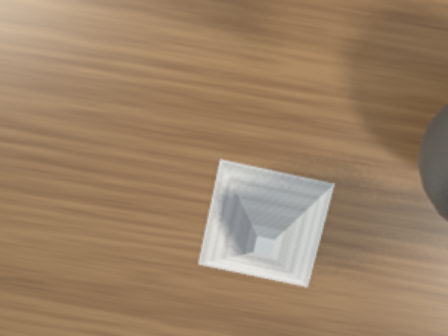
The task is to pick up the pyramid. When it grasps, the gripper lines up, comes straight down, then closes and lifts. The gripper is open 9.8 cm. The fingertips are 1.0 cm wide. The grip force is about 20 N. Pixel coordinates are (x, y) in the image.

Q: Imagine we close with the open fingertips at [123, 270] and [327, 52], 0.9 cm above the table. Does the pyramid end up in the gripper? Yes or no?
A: No
